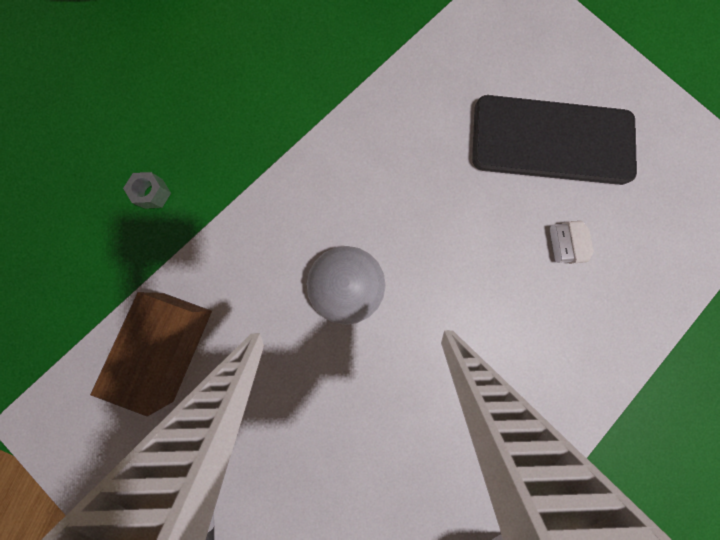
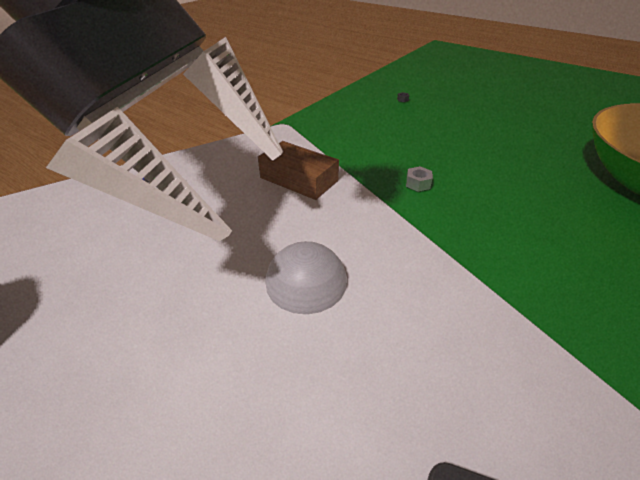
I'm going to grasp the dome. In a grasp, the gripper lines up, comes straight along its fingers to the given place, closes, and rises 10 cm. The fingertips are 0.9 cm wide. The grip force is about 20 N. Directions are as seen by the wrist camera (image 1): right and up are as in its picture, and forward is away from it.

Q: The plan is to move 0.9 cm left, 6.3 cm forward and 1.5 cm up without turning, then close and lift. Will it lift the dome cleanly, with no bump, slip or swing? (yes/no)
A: no

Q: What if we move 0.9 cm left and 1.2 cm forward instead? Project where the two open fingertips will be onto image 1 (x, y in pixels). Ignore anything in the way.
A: (253, 333) and (419, 331)
